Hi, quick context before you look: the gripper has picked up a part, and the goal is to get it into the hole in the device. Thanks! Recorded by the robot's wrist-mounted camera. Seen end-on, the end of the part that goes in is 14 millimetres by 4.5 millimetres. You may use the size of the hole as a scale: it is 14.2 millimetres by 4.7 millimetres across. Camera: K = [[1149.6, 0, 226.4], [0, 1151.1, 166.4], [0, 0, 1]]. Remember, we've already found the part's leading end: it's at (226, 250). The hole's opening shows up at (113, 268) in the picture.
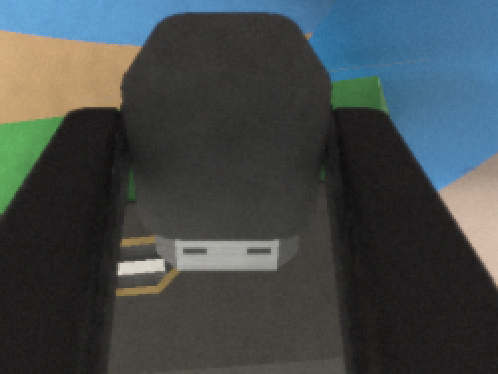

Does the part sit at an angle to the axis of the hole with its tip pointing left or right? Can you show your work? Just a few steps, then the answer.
Tip at (226, 250)
30 mm back along its center line: (226, 71)
If it were straight, that would be at (135, 164)
The difference has a component of 84.3 px right
At about 12.66 px/mm, that's 84.3 / 12.66 = 6.7 mm
Its back end leans asin(6.7 / 30) = 13° that way, so its tip points left
So: left

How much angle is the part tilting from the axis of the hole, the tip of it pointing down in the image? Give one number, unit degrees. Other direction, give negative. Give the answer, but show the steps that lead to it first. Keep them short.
Tip at (226, 250)
30 mm back along its center line: (226, 71)
If it were straight, that would be at (135, 164)
The difference has a component of 92.9 px up in the image
At about 12.35 px/mm, that's 92.9 / 12.35 = 7.5 mm
Its back end leans asin(7.5 / 30) = 14° that way, so its tip points down in the image
So: 14

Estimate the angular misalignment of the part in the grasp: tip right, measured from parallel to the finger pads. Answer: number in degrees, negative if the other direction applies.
0

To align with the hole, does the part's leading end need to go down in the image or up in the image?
up
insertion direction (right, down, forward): [0.23, 0.29, 0.93]
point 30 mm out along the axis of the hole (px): (2, 197)
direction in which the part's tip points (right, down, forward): [0.00, 0.52, 0.85]
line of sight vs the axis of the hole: 22°
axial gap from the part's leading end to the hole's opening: 9.7 mm
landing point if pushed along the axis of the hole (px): (247, 270)
